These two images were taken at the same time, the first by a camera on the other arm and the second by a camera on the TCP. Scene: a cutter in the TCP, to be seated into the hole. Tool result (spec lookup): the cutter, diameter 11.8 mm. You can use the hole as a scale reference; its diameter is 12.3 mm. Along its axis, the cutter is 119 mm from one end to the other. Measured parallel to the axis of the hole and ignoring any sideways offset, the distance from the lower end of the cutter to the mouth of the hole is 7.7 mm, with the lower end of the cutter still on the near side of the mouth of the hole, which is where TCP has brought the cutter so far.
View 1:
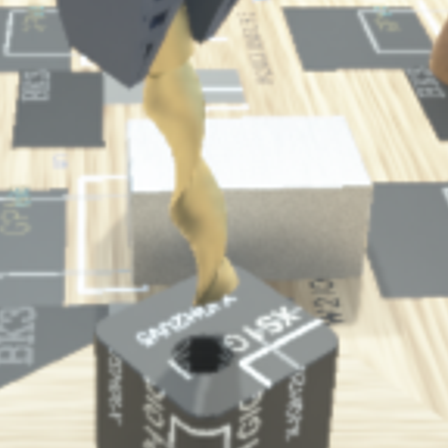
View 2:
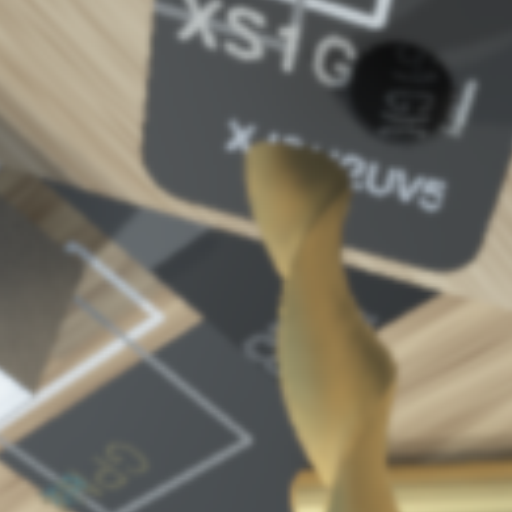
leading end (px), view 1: (215, 292)
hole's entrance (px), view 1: (203, 353)
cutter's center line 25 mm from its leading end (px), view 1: (198, 212)
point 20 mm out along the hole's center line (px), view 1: (205, 276)
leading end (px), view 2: (296, 164)
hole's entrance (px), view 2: (400, 95)
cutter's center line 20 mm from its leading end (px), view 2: (320, 281)
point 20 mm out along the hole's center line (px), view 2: (378, 204)
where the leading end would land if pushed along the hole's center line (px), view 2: (307, 124)
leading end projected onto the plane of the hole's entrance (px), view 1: (214, 320)

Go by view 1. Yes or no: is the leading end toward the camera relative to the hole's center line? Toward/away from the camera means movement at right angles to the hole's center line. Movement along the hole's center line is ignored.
no

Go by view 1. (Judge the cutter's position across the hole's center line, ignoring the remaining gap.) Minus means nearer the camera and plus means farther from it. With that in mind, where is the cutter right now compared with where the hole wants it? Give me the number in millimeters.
+11.8 mm

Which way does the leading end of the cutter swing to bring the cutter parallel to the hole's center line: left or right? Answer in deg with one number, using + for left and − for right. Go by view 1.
+10.1

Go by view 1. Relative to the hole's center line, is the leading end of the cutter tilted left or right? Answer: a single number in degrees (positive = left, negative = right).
-10.1

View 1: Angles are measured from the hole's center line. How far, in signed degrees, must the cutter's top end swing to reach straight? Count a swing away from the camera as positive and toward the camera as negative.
+13.3°

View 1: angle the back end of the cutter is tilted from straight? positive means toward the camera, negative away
+13.3°

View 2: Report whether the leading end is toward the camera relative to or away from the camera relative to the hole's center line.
away

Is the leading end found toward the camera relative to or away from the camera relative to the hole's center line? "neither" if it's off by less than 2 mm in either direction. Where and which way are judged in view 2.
away
